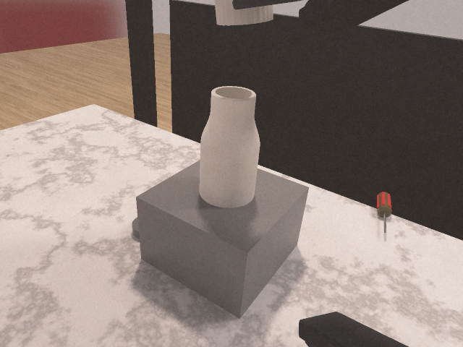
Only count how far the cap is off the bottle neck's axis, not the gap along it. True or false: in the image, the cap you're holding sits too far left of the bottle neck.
False

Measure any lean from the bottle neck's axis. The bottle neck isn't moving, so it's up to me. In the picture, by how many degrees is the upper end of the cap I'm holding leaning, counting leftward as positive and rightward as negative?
9°

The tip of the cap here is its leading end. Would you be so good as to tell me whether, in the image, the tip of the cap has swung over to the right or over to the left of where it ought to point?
It has swung 9° over to the right.
